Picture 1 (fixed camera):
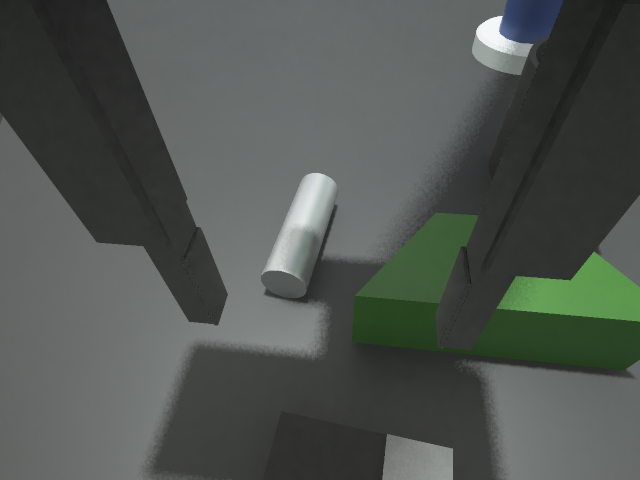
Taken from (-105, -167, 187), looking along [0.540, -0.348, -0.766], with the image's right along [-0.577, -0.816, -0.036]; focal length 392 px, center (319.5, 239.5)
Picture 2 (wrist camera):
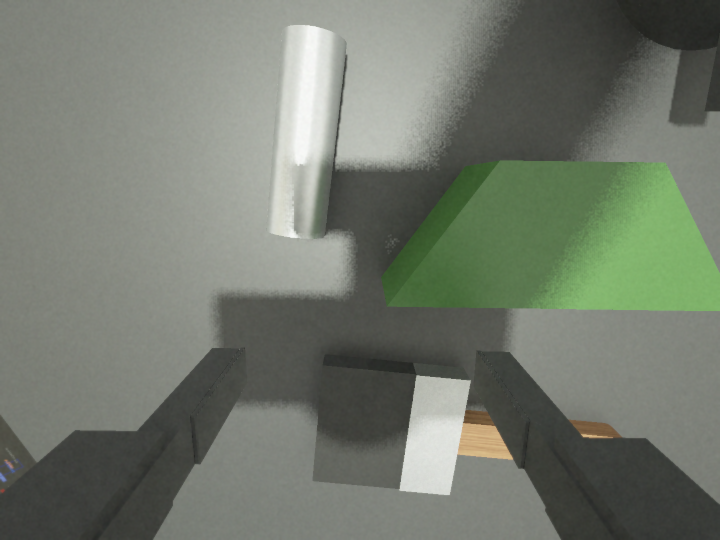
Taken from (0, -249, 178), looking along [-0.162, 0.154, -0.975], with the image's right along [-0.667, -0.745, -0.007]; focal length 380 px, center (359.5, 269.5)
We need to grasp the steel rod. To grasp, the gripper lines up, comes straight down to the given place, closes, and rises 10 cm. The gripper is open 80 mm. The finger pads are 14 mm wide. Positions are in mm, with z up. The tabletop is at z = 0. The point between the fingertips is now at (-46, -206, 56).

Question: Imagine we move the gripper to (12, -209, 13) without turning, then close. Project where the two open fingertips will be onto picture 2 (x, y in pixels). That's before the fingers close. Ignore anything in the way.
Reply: (183, 223) and (368, 225)

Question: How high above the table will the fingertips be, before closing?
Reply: 13 mm

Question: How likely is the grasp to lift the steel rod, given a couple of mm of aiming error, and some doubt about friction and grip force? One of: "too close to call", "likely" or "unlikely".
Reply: too close to call

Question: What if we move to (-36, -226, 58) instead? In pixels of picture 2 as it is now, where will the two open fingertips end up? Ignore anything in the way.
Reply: (263, 310) and (504, 313)

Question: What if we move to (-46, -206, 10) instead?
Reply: (275, 319) and (446, 322)

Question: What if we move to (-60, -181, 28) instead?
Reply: (247, 391) and (430, 393)
